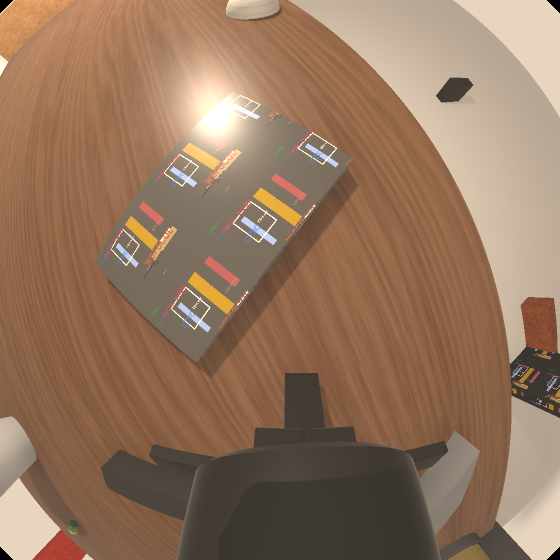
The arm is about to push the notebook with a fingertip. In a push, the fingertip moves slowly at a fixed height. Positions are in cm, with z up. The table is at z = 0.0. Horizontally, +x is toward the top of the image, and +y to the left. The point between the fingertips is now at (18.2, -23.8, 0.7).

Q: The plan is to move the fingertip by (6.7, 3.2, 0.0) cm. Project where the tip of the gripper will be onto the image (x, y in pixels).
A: (234, 248)

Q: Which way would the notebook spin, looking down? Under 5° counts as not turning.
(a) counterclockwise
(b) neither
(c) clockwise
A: b

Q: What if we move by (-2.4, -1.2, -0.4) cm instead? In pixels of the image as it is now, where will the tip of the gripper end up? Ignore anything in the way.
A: (320, 416)

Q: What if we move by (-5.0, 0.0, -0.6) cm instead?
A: (297, 451)
